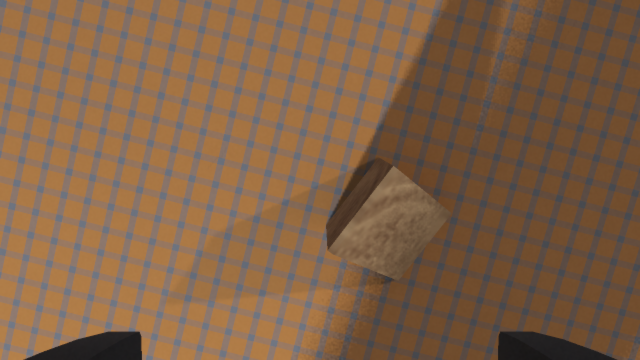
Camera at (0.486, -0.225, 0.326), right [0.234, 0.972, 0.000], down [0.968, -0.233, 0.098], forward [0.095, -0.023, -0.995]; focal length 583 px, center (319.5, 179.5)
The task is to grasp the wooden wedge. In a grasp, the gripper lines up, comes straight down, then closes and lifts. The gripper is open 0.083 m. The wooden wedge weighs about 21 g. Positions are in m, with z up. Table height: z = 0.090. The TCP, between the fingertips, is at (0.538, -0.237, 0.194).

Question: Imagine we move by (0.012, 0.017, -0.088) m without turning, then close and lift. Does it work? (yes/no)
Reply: no

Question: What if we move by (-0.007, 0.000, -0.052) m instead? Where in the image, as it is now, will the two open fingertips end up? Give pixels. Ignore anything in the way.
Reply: (185, 269) and (444, 269)

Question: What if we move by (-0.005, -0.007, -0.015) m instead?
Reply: (128, 317) and (449, 317)

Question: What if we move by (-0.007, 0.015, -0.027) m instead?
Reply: (216, 280) and (515, 280)

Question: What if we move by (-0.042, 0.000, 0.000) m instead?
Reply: (92, 179) and (459, 179)

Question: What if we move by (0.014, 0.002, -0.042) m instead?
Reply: (201, 342) and (471, 342)

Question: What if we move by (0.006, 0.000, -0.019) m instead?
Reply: (169, 347) and (480, 346)
